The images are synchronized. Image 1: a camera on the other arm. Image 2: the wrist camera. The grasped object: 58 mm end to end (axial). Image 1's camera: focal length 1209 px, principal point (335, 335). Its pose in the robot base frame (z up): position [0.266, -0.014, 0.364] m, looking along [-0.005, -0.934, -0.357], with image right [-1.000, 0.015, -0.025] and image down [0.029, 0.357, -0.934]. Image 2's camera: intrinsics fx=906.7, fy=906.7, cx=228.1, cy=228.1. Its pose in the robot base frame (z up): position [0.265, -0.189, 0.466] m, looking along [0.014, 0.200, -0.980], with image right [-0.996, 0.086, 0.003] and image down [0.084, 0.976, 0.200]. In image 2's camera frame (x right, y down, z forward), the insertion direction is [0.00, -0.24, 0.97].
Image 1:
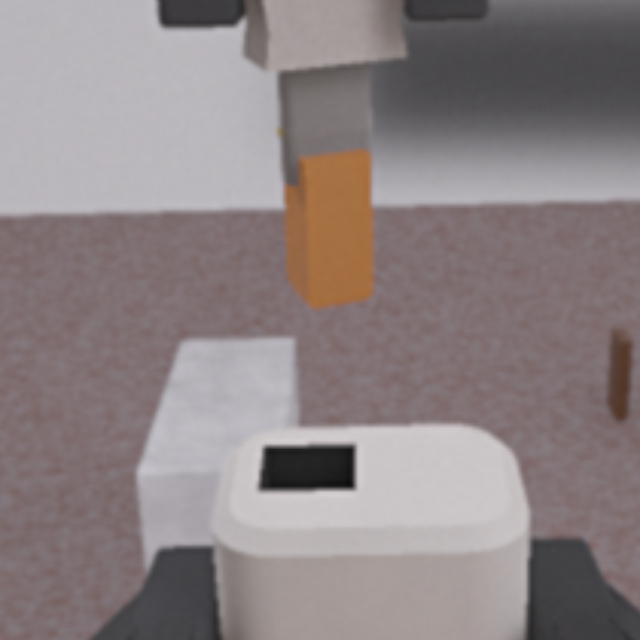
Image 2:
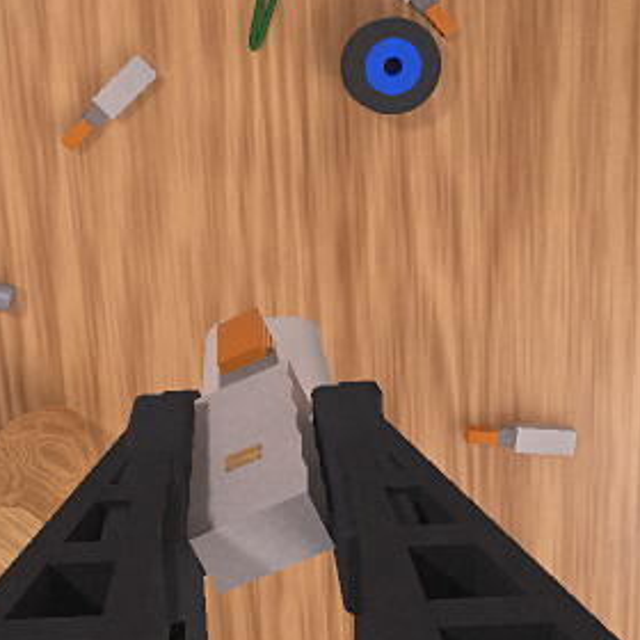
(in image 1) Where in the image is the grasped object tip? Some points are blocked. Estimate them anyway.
(330, 294)
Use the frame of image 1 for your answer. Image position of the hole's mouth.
(308, 467)
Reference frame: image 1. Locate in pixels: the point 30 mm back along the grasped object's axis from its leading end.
(322, 19)
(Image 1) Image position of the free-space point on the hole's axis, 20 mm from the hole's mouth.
(298, 260)
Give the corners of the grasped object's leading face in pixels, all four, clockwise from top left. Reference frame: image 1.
(293, 288), (346, 279), (367, 299), (312, 309)
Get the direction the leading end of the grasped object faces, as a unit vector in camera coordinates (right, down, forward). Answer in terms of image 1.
[0.02, 0.90, 0.43]
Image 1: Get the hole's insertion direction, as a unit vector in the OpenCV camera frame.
[0.03, 0.92, 0.39]
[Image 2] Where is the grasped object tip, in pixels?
(246, 332)
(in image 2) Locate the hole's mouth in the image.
(244, 468)
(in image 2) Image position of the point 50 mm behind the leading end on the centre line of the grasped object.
(258, 500)
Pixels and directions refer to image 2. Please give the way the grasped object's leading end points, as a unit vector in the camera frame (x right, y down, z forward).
[-0.01, -0.28, 0.96]
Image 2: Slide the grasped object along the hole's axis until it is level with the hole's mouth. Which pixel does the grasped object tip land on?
(245, 320)
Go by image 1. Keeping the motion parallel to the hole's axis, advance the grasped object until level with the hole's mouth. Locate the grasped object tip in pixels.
(331, 343)
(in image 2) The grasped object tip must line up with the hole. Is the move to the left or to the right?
left
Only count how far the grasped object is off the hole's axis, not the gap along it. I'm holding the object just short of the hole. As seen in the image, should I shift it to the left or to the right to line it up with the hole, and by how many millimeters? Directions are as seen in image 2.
To the left, 1 mm
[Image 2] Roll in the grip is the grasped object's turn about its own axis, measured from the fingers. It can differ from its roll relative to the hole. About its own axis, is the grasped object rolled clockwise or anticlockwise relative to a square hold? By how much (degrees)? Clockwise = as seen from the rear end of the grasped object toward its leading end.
anticlockwise, 22°
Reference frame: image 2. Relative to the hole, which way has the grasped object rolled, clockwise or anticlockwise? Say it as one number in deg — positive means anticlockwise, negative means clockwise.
22
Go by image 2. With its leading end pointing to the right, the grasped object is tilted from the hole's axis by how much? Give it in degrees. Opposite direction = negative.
-1
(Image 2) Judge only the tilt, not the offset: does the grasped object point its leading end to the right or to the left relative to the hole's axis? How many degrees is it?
left, 1°
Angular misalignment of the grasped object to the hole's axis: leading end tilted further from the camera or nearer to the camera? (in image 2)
nearer
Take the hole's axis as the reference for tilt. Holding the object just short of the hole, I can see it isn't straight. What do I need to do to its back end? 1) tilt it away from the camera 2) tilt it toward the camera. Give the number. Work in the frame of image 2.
2
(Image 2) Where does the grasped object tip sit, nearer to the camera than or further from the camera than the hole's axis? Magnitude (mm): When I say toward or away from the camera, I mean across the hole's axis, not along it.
nearer, 28 mm
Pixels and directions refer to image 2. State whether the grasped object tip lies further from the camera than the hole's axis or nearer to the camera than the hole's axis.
nearer
